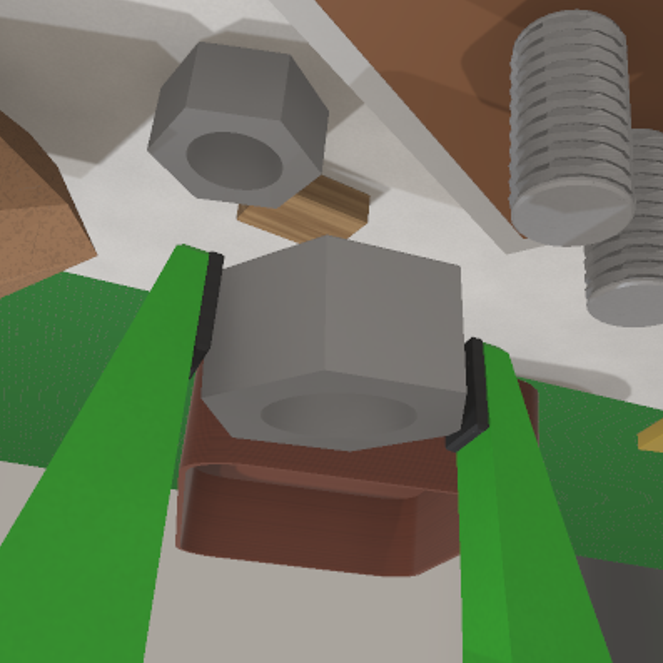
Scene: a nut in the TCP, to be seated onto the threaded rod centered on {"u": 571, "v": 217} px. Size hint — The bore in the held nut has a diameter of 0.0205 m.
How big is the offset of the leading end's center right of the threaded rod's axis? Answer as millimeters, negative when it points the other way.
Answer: -33
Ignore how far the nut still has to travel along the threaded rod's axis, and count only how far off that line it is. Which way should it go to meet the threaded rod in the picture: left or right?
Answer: Right
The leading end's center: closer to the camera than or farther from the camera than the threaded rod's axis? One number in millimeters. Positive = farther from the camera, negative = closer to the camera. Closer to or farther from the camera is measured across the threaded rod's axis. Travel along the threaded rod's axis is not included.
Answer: -14
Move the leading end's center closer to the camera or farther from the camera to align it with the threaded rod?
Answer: farther
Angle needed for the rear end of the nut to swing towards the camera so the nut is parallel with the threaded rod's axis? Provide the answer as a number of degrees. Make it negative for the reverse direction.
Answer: 3
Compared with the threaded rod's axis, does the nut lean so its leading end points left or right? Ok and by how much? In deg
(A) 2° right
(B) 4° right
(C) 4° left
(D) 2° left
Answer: C
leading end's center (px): (340, 298)
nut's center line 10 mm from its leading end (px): (339, 366)
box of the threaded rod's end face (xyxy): [514, 185, 631, 246]
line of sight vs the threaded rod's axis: 58°
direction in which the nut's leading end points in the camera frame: [0.00, -0.93, 0.37]
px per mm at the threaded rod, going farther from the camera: 3.5
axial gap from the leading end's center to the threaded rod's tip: 23 mm
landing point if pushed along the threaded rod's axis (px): (354, 160)
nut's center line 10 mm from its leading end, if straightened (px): (333, 365)
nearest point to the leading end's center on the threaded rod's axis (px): (574, 349)
